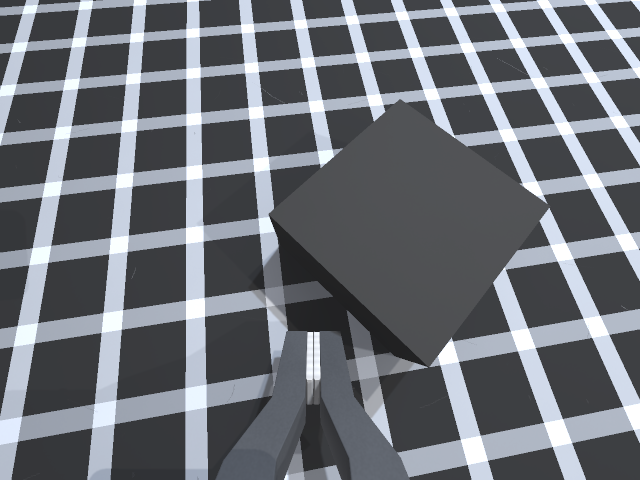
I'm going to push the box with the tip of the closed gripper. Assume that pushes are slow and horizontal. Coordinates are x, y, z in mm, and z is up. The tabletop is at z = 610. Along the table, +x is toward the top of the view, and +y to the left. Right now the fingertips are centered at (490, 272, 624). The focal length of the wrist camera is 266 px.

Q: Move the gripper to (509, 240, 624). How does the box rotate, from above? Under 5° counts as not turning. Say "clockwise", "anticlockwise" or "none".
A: anticlockwise

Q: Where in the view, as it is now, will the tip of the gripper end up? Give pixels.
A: (384, 297)

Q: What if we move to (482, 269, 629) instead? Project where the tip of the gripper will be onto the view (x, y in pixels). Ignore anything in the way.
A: (320, 365)

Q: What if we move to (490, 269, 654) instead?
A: (321, 348)

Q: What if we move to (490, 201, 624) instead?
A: (480, 343)
